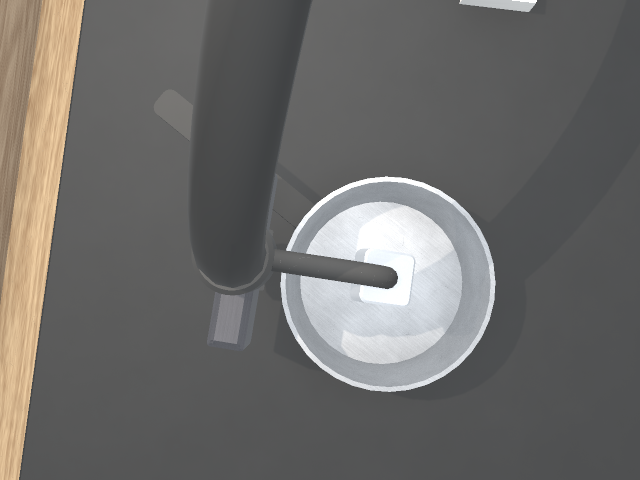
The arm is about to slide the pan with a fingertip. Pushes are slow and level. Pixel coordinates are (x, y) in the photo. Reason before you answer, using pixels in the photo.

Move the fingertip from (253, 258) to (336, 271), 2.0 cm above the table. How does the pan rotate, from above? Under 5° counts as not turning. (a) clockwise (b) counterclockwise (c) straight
Center of mass: (375, 276)
Looking along the push, its line passes 0.1 cm right of the center of mass.
That leaves almost no lever to turn it.
Answer: c
